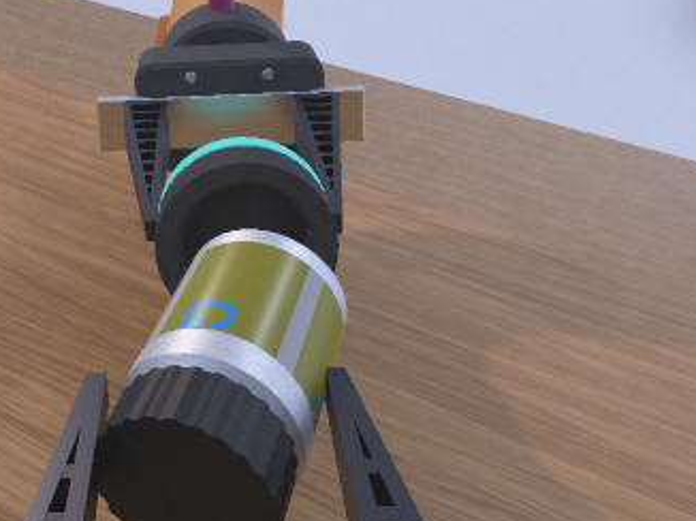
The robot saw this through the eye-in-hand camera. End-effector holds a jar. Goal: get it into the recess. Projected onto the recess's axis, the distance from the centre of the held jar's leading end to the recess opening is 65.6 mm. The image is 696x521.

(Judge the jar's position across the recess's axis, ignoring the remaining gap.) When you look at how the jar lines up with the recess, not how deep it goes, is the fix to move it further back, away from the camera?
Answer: Yes
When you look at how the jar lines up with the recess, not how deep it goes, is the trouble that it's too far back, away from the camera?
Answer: No
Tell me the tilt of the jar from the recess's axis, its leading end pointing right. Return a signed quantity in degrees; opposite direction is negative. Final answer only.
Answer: 20.7
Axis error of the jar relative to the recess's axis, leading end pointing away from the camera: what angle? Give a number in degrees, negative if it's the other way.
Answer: -7.4
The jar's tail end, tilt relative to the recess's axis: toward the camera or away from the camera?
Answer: Away
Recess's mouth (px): [246, 249]
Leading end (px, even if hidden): [268, 293]
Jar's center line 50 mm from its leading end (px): [191, 474]
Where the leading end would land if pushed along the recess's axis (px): [250, 179]
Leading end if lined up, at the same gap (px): [262, 381]
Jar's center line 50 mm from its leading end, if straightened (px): [292, 447]
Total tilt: 21.9 deg
